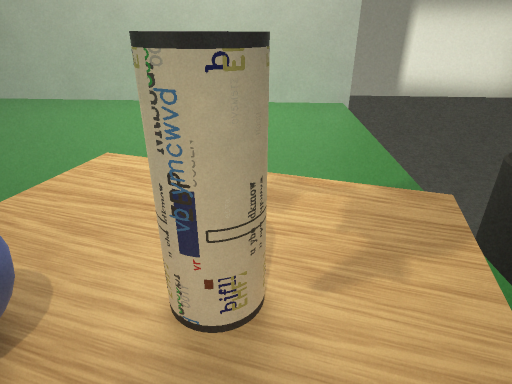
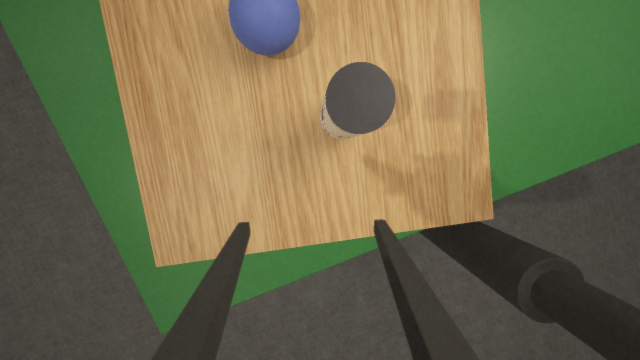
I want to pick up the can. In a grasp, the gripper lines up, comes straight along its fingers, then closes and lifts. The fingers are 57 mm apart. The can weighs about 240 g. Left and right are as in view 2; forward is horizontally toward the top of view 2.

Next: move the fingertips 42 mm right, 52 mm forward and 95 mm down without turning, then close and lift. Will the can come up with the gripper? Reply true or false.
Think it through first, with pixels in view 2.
Open fingertips: [328, 128] and [401, 127]
Their height above the table: 128 mm
Way in: clear.
The fingers overlap it by 7 mm from their tips.
They meet a corner or a slope.
That's too steep for friction to hold.
Answer: false

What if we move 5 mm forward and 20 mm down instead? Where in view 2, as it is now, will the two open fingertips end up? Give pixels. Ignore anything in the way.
[257, 207] and [365, 205]

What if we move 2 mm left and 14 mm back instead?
[245, 257] and [368, 254]

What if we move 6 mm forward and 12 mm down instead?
[254, 209] and [368, 206]

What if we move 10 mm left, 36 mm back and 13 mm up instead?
[221, 319] and [355, 315]
